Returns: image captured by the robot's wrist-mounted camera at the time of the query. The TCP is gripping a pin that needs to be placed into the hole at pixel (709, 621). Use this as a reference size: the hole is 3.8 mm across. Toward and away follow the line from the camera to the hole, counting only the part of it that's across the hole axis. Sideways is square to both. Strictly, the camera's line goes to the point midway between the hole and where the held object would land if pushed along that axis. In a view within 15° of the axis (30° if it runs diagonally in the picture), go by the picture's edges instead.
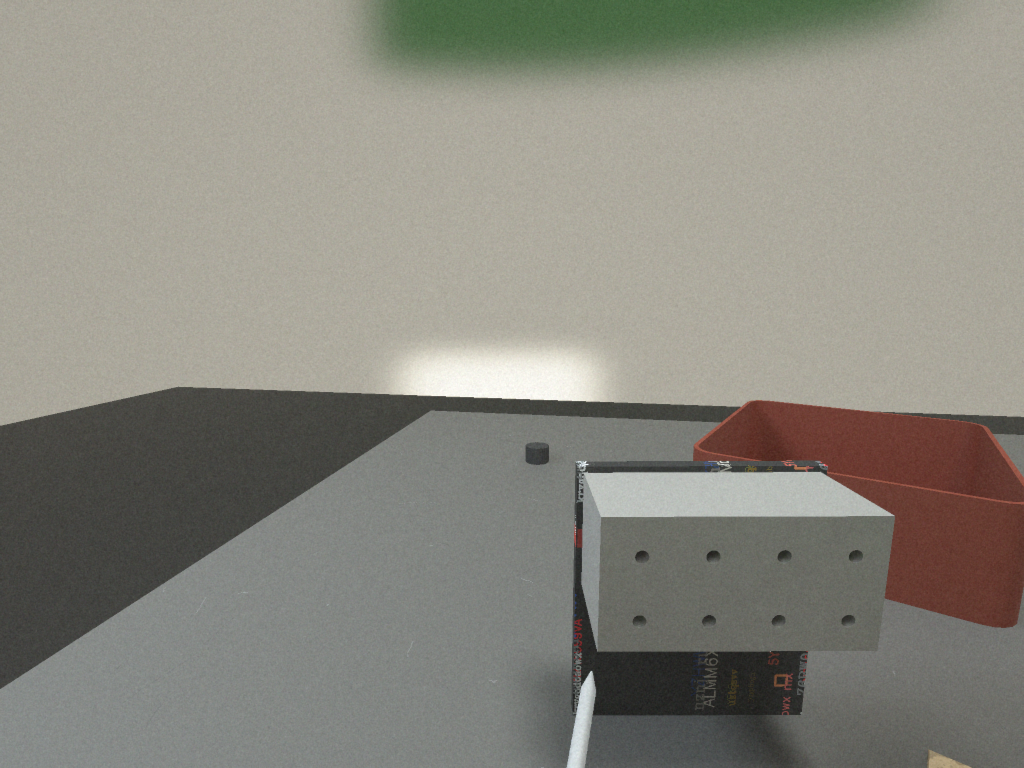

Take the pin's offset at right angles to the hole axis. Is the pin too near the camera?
Yes
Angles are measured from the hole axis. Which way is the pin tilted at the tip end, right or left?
Right
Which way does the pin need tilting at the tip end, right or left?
Left
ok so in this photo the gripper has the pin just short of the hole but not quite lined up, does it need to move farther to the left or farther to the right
farther to the right
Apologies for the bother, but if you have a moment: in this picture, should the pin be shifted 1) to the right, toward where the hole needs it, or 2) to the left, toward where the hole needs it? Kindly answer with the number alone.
1
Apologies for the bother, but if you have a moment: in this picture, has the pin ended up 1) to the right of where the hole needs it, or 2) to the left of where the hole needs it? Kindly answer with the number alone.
2
